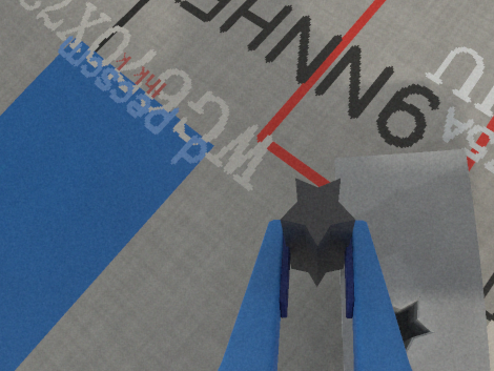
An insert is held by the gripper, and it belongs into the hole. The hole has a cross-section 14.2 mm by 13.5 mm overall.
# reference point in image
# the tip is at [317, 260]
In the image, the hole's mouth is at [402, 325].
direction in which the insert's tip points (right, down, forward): [0.07, 0.47, 0.88]
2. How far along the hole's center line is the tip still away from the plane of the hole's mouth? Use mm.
Unclear from nearly end-on: about 0 to 6 mm. A look from the side would help.
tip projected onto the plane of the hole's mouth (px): [317, 261]
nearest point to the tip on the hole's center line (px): [402, 324]
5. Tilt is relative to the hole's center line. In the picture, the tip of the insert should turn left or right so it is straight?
right
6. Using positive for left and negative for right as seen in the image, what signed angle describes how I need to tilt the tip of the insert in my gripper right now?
-2°
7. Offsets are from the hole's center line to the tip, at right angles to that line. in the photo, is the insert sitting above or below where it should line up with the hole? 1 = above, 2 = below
1
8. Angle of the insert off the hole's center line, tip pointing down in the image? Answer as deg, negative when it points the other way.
0
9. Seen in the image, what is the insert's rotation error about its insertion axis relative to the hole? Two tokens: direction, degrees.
clockwise 3
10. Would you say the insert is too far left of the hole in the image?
Yes
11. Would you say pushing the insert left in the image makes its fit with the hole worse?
Yes
